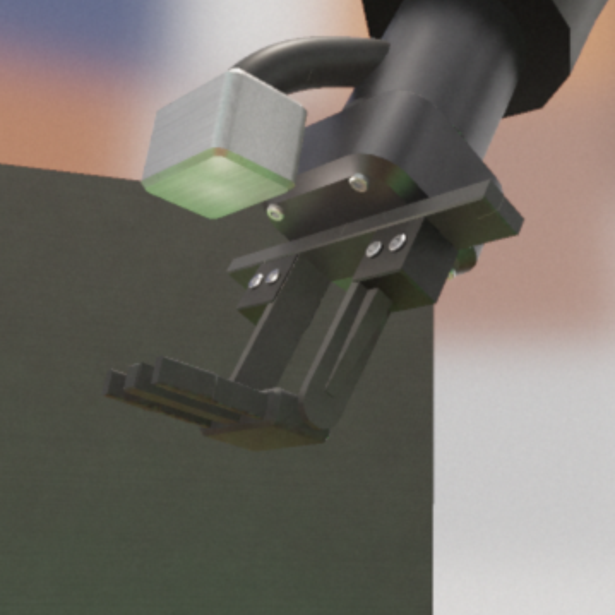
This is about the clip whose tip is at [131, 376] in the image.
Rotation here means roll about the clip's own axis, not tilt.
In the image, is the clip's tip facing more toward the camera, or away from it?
Toward
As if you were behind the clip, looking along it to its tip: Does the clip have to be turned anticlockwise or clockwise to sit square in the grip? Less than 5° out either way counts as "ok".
ok
